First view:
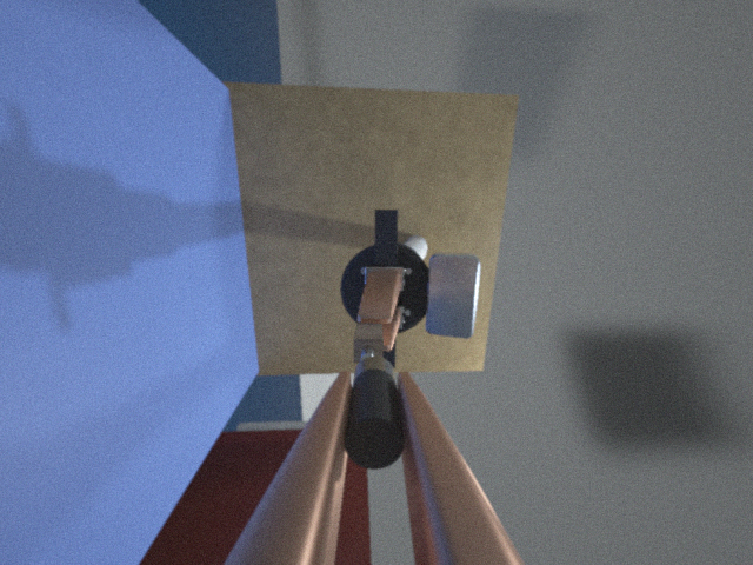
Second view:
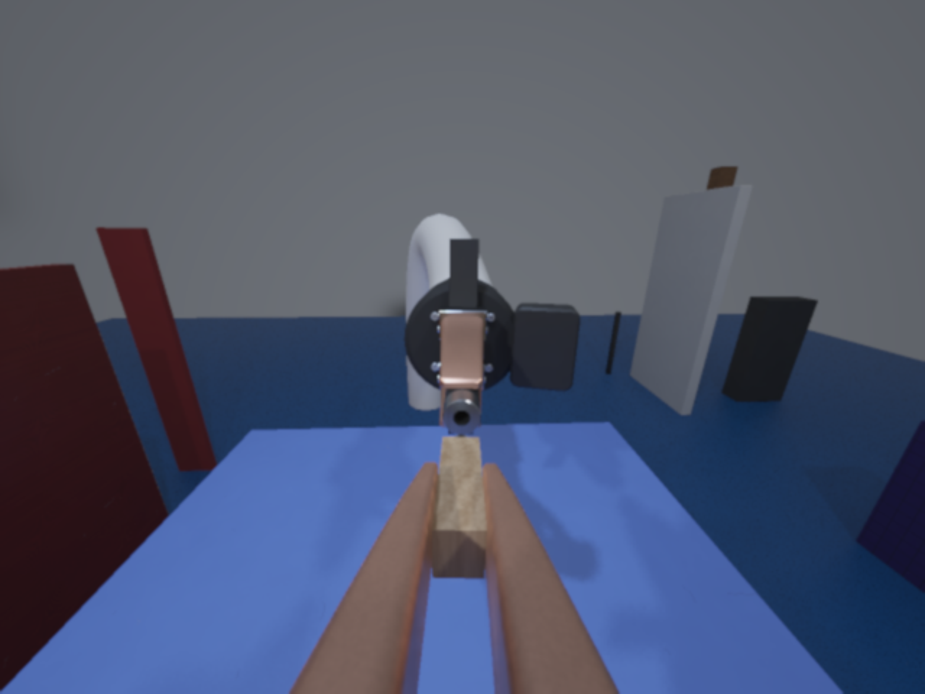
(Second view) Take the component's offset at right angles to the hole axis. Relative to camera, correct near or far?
Near
